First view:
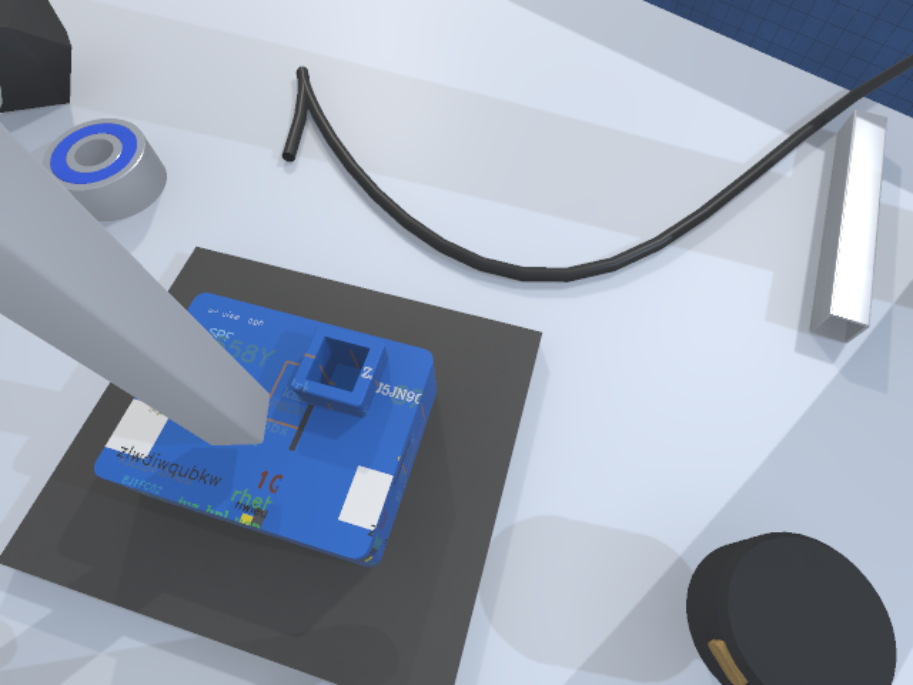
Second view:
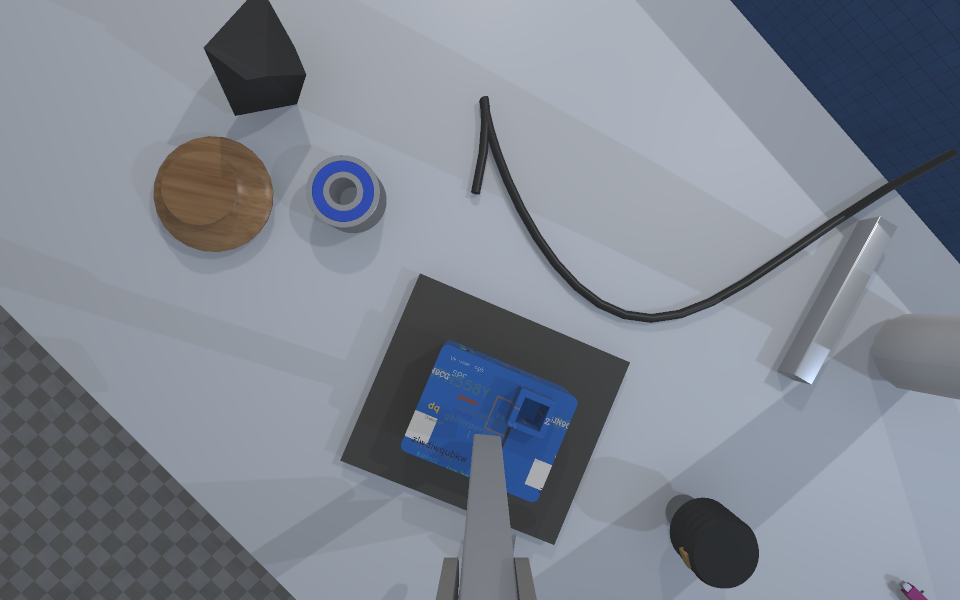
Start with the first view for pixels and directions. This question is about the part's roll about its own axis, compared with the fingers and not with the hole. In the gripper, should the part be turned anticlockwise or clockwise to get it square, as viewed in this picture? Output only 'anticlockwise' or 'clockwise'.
anticlockwise

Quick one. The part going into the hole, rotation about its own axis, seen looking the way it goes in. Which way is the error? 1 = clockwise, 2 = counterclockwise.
2

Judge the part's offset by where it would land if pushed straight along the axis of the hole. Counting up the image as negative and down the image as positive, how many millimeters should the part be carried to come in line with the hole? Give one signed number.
-19.6 mm

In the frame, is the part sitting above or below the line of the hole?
Below

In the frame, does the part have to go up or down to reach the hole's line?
It has to go up in the frame.

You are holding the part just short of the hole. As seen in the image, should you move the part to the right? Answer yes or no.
Yes

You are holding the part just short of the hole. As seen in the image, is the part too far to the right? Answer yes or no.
No

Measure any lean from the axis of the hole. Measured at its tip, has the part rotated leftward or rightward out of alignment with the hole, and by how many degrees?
Rightward, 3°

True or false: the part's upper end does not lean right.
true

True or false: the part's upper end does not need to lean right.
false
